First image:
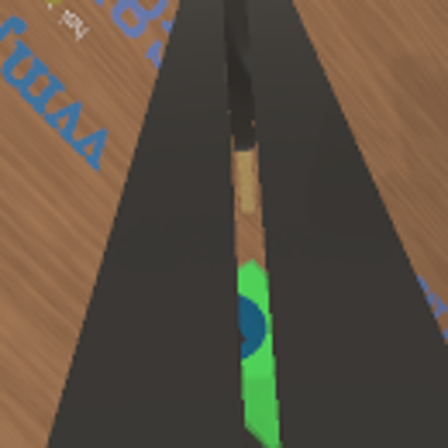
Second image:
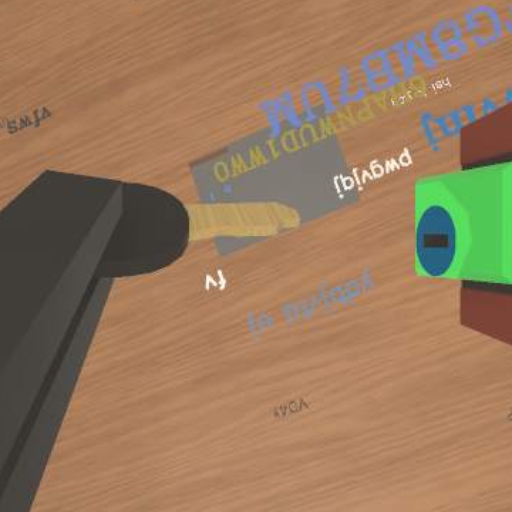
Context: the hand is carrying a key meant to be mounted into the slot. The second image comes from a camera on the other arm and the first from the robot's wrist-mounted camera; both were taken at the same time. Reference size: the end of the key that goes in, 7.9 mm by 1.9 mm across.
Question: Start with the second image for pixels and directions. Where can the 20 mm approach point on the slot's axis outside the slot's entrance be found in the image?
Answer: (342, 240)
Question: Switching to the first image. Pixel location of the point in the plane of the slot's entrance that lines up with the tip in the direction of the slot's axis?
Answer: (244, 316)
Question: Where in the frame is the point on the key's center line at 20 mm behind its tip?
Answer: (241, 114)
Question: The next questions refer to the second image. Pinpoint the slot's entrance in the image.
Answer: (434, 240)
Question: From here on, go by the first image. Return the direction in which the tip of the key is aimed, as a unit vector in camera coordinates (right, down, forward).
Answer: [0.10, 0.70, 0.71]
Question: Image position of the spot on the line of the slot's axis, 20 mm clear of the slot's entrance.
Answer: (224, 251)
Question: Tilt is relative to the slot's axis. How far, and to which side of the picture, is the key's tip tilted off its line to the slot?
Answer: 3.2° to the right
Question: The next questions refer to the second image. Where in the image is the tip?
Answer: (297, 218)
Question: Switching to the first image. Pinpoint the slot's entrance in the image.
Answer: (224, 326)
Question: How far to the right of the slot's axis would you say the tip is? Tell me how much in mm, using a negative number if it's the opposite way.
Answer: 3.4
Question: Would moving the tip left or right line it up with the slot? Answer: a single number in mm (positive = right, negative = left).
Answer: -3.4
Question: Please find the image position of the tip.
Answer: (247, 205)
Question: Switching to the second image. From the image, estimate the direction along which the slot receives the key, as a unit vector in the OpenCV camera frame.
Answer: [0.91, 0.00, 0.43]
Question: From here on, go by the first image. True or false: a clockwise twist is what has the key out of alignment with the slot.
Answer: True
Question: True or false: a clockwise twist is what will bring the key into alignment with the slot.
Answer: False
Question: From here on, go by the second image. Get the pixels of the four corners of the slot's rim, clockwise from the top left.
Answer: (422, 234), (447, 233), (447, 247), (422, 247)
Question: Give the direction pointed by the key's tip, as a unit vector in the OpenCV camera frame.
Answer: [0.91, -0.05, 0.41]
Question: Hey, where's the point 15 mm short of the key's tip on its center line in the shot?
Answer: (210, 221)
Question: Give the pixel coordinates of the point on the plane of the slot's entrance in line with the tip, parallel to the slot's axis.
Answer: (436, 221)
